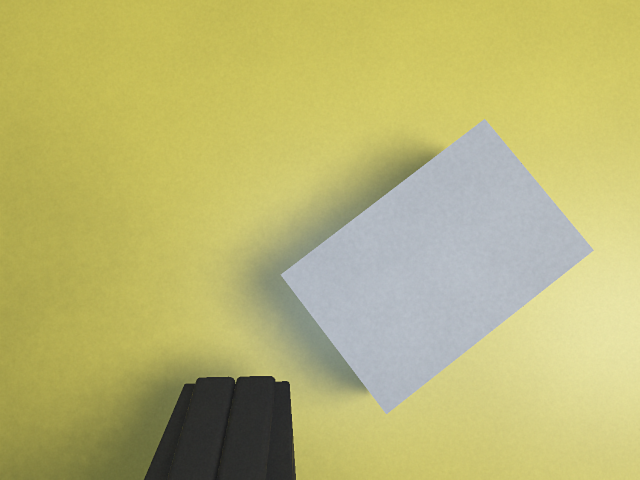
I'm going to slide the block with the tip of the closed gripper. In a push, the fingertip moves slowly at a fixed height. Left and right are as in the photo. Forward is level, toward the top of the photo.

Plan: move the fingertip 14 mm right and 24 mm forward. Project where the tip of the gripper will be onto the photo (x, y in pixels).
(326, 293)

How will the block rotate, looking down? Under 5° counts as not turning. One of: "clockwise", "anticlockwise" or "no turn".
clockwise

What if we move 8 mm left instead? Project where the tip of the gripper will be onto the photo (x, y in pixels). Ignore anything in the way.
(193, 438)
